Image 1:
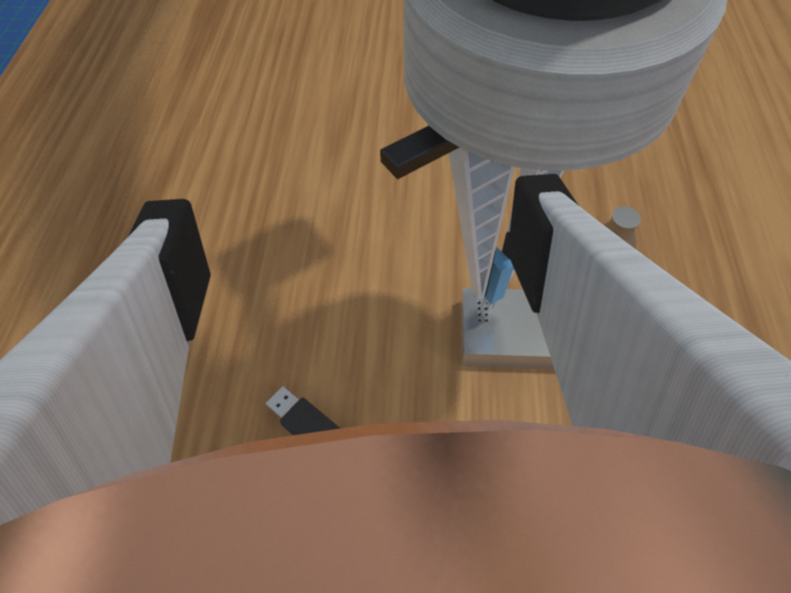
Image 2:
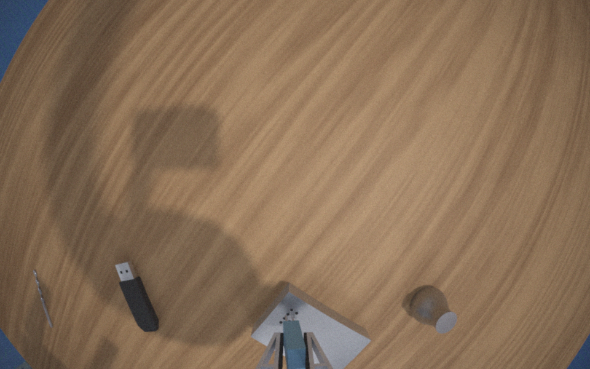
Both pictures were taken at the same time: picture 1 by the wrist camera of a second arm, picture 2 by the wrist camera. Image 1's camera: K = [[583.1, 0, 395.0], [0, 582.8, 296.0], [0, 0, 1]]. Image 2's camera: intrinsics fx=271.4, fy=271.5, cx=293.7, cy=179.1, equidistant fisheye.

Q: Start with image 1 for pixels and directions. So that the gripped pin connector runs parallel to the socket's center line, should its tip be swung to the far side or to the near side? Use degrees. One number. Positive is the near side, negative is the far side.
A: -5

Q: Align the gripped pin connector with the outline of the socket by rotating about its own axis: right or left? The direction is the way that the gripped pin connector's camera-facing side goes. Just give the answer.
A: left

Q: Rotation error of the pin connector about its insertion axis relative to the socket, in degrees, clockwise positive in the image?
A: -37

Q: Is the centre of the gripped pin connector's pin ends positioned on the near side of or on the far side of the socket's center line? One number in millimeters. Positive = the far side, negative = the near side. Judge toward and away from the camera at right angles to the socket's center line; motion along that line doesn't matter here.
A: 0.8
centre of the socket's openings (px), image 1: [482, 311]
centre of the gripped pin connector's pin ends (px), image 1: [484, 301]
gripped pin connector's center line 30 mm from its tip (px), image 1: [495, 264]
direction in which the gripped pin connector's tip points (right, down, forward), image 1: [-0.05, 0.59, 0.81]
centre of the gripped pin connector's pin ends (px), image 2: [289, 324]
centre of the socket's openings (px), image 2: [288, 318]
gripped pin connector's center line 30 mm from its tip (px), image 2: [295, 355]
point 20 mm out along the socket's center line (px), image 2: [288, 337]
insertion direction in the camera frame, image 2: [-0.01, -0.02, 1.00]
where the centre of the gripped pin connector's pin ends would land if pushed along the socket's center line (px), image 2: [289, 317]
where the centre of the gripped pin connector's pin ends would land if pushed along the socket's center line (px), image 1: [482, 309]
